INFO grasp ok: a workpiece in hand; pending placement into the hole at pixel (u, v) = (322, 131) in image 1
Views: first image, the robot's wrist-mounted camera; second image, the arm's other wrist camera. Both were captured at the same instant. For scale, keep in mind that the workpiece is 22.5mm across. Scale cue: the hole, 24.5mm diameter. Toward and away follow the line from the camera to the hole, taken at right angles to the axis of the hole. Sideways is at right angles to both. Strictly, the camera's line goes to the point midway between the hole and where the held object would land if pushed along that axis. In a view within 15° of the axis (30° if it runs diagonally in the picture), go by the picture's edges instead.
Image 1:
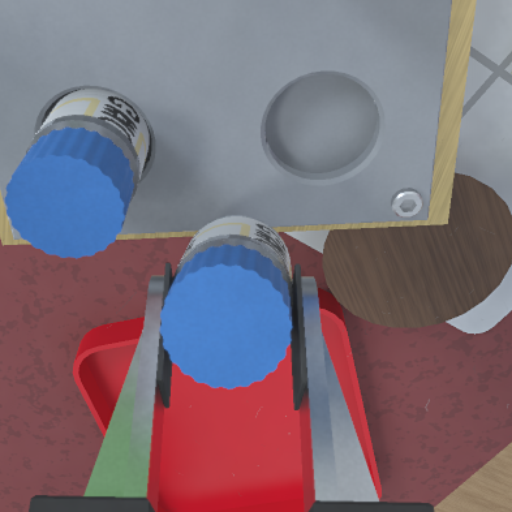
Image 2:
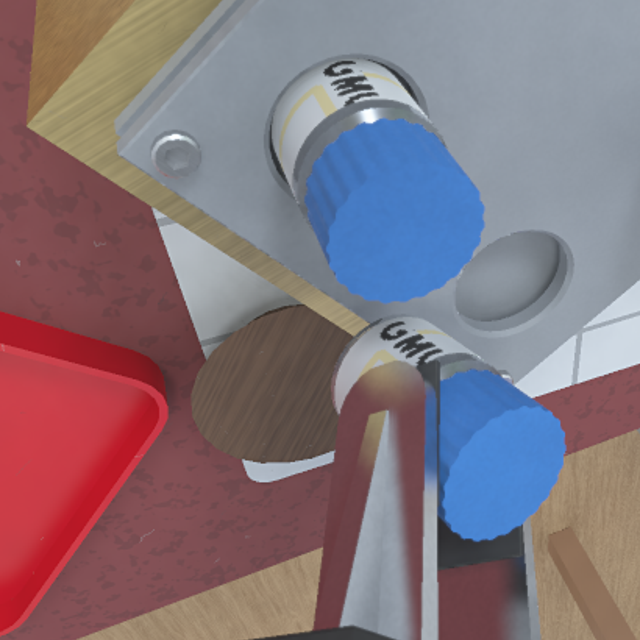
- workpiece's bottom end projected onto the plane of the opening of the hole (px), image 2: (363, 323)
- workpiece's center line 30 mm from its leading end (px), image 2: (485, 456)
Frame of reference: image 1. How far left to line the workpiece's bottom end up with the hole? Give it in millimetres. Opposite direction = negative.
-21
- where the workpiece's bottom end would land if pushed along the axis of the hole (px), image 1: (237, 231)
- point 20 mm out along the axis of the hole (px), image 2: (561, 352)
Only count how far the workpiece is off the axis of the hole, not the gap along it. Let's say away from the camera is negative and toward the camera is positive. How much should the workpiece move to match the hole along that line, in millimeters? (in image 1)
+22 mm
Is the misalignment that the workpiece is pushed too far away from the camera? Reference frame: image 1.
Yes
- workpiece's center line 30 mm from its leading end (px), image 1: (227, 316)
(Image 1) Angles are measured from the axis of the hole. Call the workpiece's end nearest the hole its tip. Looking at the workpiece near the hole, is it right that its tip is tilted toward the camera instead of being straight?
No
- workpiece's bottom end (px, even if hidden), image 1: (237, 263)
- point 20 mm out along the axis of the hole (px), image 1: (335, 174)
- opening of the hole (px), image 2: (514, 286)
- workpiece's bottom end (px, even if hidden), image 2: (384, 369)
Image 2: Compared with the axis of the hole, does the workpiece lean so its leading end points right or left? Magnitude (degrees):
left, 17°
